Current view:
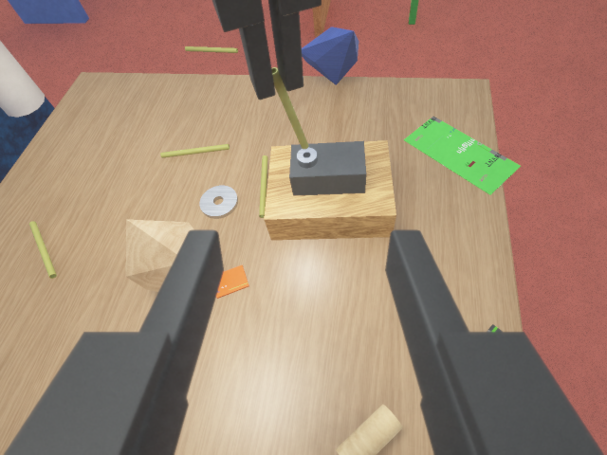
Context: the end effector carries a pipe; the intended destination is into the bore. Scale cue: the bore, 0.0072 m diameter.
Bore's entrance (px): (306, 155)
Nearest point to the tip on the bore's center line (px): (305, 145)
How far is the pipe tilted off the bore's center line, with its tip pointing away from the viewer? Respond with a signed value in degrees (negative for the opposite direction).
5
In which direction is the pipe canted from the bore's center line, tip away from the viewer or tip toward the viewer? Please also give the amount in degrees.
5° away
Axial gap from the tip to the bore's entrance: 1.16 cm
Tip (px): (305, 146)
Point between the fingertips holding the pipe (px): (277, 83)
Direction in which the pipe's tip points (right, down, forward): [0.26, 0.42, 0.87]
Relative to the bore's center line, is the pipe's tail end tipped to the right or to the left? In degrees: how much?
10° left
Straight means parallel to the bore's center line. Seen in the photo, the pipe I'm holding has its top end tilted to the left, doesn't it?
Yes
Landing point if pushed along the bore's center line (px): (306, 155)
